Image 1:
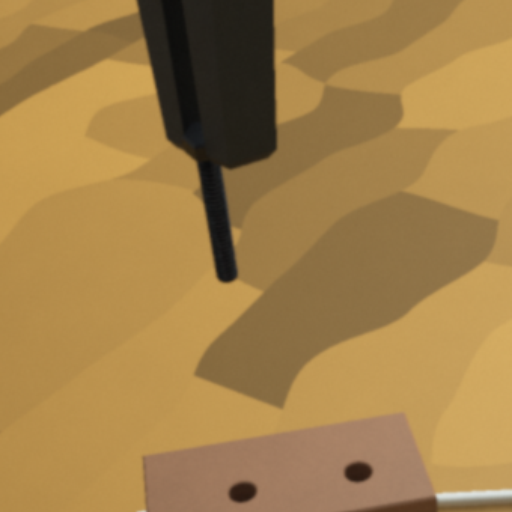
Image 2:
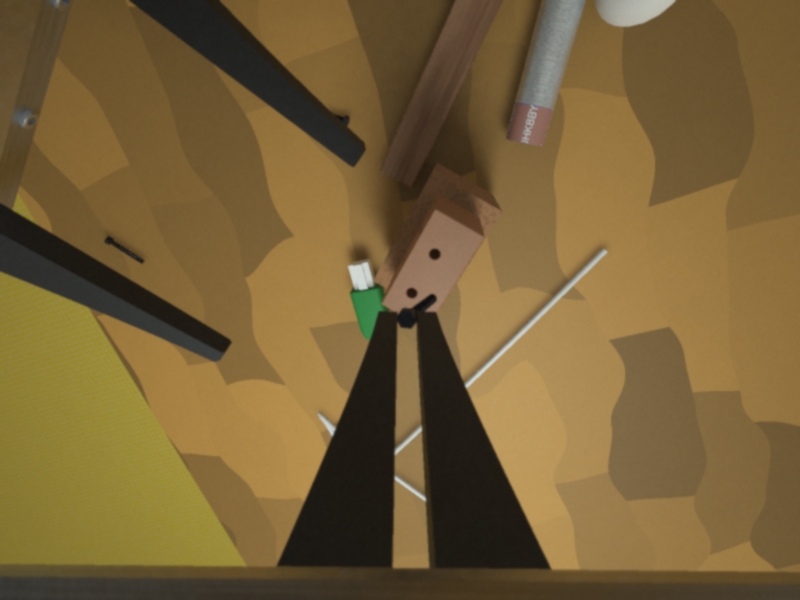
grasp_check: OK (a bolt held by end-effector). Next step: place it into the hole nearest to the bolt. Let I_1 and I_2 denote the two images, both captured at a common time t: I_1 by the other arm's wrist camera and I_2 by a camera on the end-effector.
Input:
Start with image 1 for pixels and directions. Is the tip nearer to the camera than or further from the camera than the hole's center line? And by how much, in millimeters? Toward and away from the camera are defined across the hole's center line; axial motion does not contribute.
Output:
further, 2.5 mm
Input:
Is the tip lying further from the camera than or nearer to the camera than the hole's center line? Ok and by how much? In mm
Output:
further, 2.5 mm
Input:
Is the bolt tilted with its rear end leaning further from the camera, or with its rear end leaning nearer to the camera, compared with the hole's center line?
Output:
nearer
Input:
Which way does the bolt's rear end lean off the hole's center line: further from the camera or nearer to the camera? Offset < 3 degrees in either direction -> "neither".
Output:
nearer
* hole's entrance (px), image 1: [242, 491]
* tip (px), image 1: [227, 275]
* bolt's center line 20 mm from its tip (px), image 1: [208, 163]
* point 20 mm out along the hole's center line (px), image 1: [226, 387]
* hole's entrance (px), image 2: [434, 254]
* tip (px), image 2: [432, 298]
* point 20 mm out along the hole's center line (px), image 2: [432, 270]
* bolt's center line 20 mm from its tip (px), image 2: [411, 314]
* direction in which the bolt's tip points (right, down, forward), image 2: [0.33, -0.21, 0.92]
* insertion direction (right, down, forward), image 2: [0.12, -0.37, 0.92]
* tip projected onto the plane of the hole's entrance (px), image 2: [437, 262]
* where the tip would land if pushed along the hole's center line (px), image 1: [255, 478]
